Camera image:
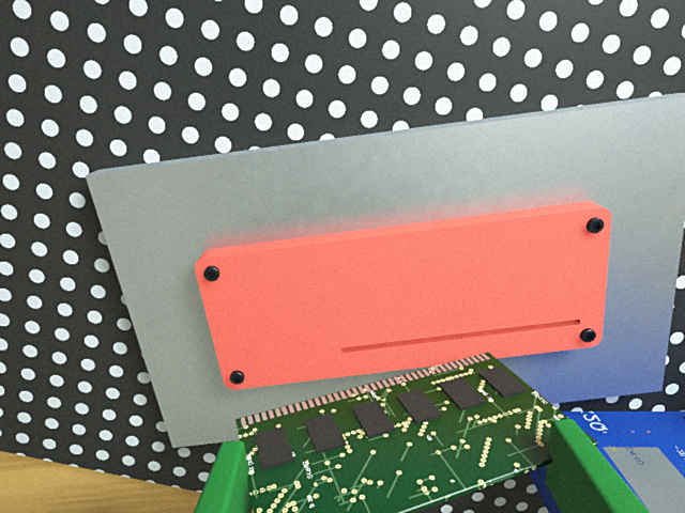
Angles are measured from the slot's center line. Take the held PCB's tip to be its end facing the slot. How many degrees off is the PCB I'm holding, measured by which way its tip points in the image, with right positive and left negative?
-17°
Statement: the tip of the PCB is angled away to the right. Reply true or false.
false
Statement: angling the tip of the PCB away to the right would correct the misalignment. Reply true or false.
true
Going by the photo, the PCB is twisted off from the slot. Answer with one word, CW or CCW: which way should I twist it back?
CCW
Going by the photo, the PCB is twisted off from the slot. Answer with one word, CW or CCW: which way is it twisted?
CW
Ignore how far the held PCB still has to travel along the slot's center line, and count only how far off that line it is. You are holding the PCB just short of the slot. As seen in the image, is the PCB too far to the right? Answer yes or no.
No
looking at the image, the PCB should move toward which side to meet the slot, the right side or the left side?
the right side
